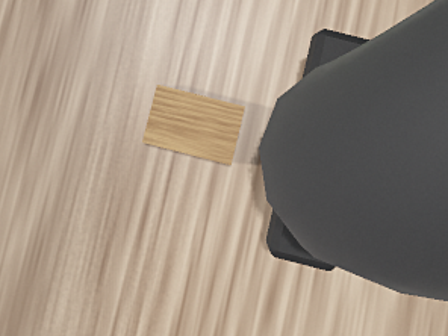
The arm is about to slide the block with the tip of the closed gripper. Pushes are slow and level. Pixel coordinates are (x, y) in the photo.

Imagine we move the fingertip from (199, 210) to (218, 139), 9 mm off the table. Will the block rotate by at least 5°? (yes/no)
yes
